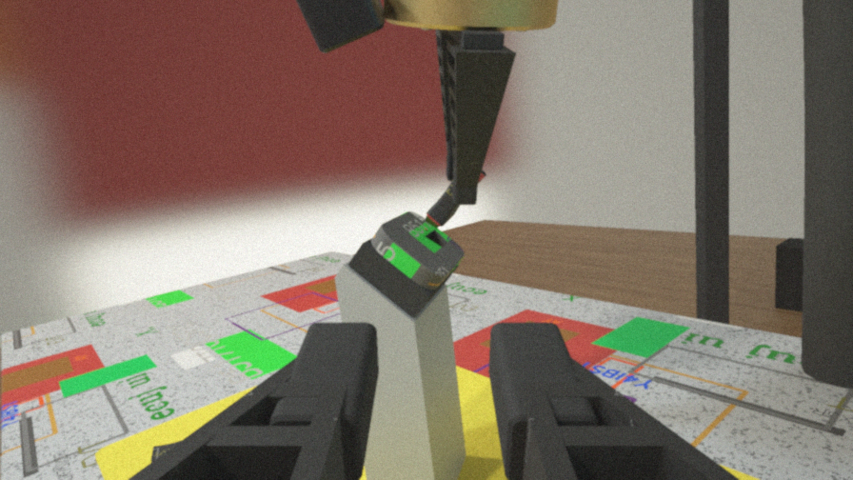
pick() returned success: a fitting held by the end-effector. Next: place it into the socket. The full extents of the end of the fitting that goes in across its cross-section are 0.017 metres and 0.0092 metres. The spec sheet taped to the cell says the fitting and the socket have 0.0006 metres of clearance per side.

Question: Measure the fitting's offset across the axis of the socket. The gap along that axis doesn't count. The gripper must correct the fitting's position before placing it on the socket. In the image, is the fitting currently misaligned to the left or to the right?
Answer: To the left
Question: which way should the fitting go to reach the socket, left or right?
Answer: right
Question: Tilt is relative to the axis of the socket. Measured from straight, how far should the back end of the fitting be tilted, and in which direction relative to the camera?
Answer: 14°, away from the camera
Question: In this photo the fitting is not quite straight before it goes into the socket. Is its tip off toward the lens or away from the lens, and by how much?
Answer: Away from the lens, 14°
